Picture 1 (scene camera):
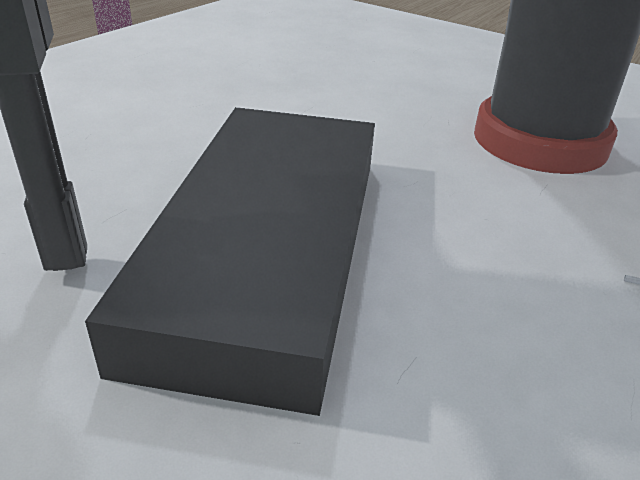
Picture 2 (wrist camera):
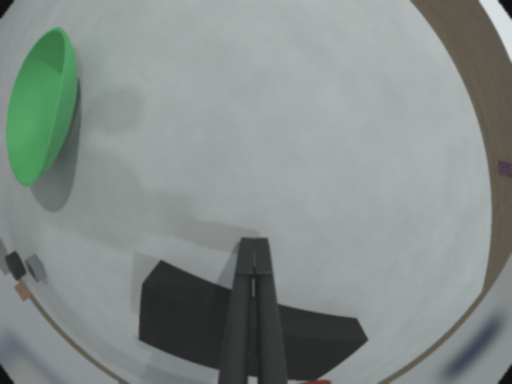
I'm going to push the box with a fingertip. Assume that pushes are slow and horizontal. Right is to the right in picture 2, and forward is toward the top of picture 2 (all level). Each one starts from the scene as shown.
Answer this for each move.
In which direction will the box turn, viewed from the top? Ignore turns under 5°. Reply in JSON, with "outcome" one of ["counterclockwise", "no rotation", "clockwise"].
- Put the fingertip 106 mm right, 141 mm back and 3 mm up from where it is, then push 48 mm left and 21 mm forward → {"outcome": "no rotation"}
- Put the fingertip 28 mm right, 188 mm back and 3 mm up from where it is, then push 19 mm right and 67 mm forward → {"outcome": "counterclockwise"}
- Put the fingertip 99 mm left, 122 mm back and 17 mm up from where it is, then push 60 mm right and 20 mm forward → {"outcome": "clockwise"}
